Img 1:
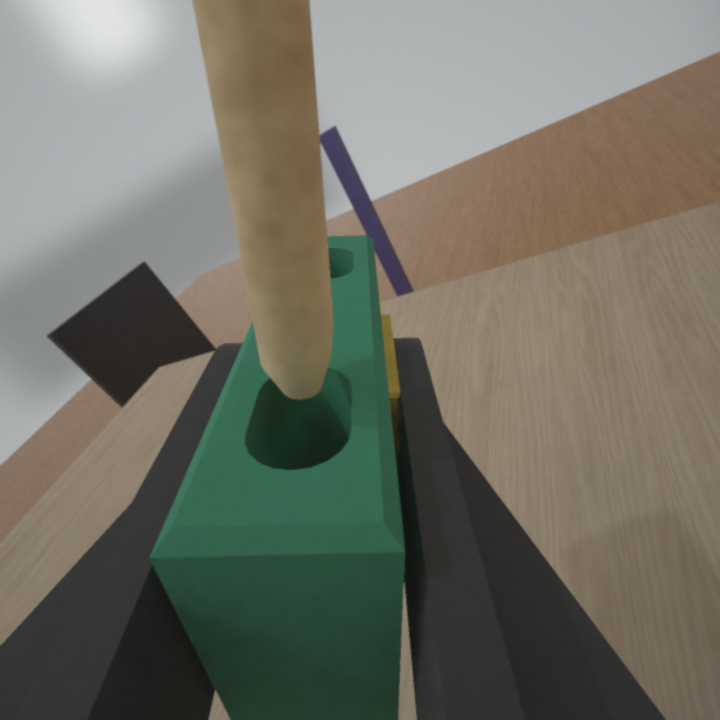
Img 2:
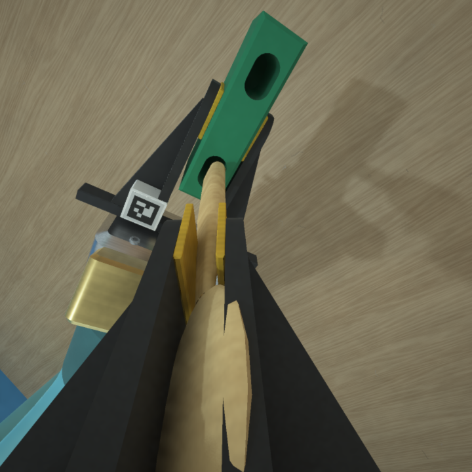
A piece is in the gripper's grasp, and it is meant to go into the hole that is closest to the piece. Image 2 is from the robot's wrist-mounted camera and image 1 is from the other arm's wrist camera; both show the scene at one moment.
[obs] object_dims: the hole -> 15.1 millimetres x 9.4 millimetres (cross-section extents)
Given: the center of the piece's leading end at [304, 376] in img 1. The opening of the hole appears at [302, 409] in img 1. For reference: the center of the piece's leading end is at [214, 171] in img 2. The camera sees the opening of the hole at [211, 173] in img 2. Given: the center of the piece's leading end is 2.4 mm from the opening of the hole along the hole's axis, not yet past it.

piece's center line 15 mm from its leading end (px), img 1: [284, 216]
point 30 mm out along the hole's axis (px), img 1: [246, 0]
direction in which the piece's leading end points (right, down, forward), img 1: [0.03, 0.84, 0.55]
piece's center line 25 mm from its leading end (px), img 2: [212, 199]
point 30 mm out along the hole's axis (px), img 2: [208, 206]
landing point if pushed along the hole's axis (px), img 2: [214, 169]
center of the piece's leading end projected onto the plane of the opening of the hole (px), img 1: [306, 396]
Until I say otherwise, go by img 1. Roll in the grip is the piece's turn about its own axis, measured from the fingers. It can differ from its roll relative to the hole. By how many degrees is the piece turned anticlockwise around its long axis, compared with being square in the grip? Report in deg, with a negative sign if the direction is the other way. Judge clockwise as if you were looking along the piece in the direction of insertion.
-30
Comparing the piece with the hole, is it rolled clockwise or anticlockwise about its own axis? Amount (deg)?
0°
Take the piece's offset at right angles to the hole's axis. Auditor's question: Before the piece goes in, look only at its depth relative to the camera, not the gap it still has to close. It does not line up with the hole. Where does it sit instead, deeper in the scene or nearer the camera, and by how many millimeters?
Deeper in the scene, 1.9 mm
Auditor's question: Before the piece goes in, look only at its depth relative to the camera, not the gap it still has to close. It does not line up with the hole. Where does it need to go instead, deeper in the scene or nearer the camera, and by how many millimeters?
Nearer the camera, 1.9 mm
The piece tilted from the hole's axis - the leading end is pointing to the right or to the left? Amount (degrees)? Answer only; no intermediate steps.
0°
